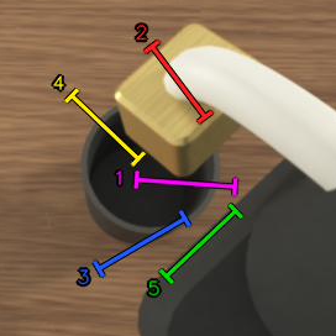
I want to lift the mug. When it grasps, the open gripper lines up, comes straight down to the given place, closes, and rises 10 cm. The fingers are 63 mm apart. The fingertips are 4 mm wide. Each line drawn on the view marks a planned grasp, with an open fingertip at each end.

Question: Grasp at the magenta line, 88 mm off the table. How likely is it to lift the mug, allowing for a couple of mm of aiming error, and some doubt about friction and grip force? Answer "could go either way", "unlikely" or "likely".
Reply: likely
